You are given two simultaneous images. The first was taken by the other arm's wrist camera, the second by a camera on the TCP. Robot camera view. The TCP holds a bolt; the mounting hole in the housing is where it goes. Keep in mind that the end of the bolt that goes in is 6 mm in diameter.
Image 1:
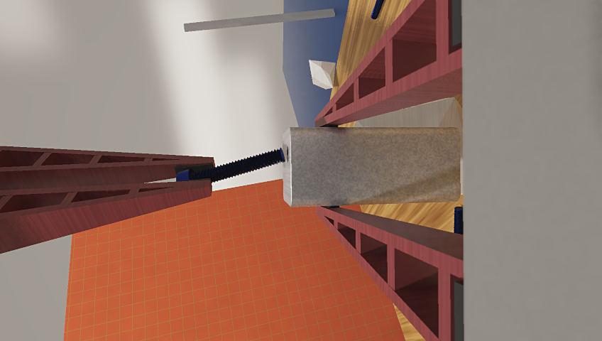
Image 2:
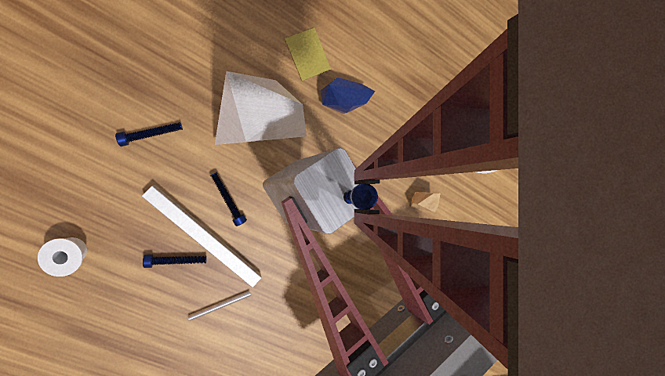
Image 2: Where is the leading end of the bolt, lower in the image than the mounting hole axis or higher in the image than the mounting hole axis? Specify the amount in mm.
0 mm

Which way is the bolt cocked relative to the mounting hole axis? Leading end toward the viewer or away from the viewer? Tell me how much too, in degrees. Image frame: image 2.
away, 18 deg

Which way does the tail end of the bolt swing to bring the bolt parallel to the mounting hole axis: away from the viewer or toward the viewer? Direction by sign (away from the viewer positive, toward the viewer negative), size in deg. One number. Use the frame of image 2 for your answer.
18

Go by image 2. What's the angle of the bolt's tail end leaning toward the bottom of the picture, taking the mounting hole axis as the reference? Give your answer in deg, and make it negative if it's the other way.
0
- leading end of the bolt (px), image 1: (283, 154)
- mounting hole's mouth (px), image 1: (287, 154)
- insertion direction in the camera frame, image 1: [0.99, -0.02, 0.15]
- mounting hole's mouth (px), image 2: (349, 196)
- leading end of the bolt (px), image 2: (351, 197)
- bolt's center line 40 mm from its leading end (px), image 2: (364, 196)
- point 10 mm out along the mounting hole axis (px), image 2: (359, 197)
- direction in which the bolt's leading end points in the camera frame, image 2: [-0.07, 0.02, 1.00]
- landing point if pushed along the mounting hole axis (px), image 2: (349, 197)
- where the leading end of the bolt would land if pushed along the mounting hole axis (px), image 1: (287, 154)
